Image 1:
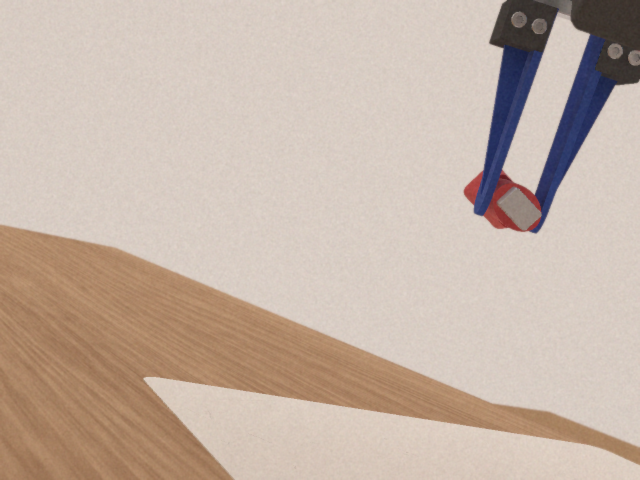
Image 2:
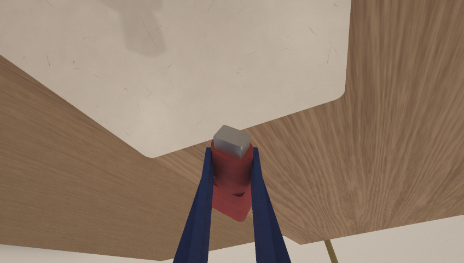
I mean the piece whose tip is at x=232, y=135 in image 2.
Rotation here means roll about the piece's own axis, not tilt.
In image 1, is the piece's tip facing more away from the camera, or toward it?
toward
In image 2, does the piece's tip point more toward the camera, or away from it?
toward
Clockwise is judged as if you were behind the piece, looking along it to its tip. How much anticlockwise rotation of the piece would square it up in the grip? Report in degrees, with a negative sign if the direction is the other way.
-28
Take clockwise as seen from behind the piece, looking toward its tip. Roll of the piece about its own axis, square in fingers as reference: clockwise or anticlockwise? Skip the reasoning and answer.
anticlockwise
